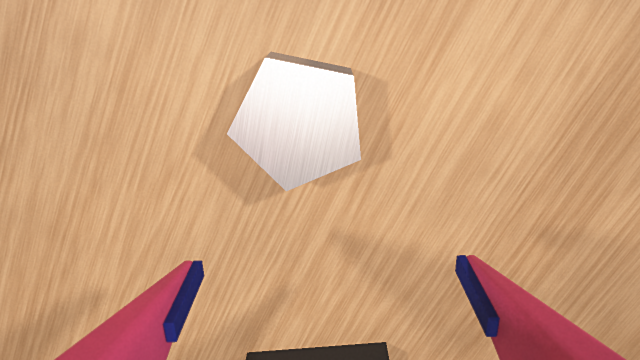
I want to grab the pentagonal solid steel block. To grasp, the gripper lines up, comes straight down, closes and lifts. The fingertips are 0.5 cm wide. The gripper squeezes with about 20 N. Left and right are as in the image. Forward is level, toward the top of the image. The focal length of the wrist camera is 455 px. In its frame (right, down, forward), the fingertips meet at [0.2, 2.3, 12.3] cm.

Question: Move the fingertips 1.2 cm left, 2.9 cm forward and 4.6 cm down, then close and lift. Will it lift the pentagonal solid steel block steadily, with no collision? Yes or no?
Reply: Yes
